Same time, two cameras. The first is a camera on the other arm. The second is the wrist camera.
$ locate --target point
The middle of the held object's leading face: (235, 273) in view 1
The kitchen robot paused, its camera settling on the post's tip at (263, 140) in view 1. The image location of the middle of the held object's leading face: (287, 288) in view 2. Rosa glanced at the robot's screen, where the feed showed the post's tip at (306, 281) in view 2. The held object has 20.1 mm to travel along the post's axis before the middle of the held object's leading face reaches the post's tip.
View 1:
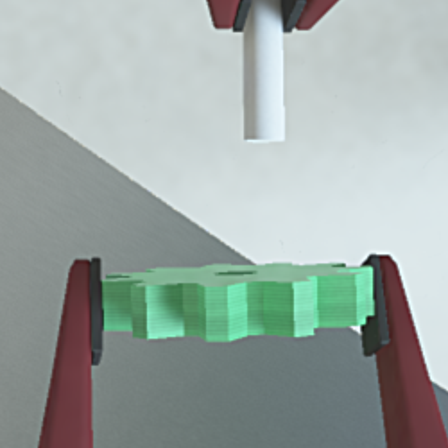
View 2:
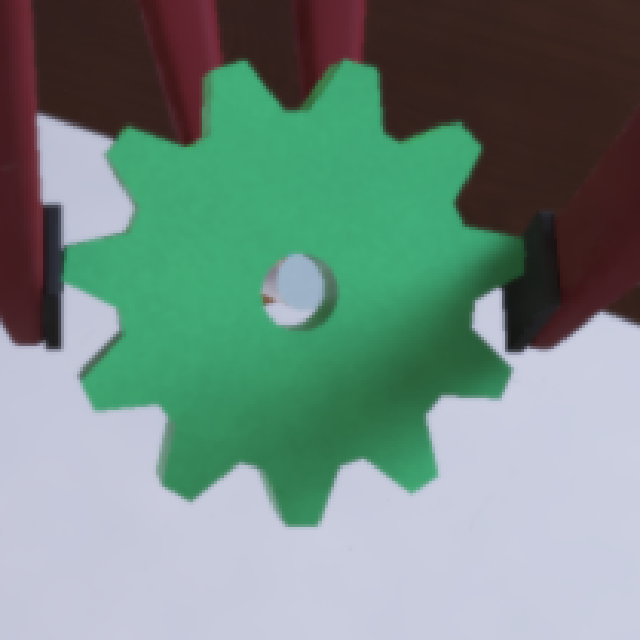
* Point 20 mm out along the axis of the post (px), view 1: (264, 271)
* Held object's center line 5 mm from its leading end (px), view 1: (236, 305)
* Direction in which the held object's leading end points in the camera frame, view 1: [-0.03, -0.99, 0.15]
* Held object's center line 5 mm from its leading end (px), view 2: (296, 291)
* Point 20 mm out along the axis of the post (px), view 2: (335, 291)
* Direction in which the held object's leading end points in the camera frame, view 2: [-0.02, -0.08, 1.00]
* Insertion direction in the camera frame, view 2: [0.02, -0.07, 1.00]
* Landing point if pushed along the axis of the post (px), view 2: (263, 278)
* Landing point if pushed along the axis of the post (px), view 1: (235, 140)

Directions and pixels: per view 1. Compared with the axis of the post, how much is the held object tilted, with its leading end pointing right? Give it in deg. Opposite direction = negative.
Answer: -2.0

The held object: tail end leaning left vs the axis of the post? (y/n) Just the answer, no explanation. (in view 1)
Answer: No

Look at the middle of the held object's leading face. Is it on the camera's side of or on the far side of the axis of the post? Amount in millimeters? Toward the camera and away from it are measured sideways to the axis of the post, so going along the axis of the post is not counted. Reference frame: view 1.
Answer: 1.1 mm to the camera's side

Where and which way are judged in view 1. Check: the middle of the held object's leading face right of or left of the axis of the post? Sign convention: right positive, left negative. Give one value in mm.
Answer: -4.3

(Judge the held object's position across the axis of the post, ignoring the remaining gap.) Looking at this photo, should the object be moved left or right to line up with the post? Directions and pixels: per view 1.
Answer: It should be moved right.

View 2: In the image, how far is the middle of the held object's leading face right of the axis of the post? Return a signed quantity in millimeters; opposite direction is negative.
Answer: -4.4

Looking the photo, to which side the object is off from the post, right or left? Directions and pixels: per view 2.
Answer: Left
